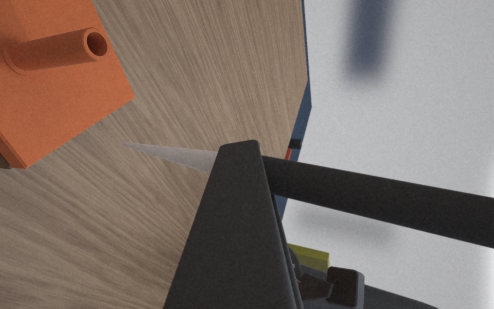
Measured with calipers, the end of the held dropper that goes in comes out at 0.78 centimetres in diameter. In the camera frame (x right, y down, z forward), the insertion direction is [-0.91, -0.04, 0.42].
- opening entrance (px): (97, 44)
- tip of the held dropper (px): (125, 143)
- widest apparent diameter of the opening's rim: 26 px
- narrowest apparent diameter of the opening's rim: 18 px
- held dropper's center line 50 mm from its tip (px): (242, 169)
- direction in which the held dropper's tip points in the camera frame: [-0.88, -0.16, 0.44]
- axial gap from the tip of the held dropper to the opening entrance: 6 mm
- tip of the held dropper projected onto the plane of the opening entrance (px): (112, 143)
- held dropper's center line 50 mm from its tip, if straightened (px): (246, 147)

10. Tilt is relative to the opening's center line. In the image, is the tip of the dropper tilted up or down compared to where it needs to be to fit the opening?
up

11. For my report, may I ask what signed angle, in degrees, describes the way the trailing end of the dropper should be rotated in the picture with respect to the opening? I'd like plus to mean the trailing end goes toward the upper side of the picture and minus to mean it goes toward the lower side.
+7°

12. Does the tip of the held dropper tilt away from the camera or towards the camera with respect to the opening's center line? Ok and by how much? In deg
away, 3°

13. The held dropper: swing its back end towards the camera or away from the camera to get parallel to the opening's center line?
away
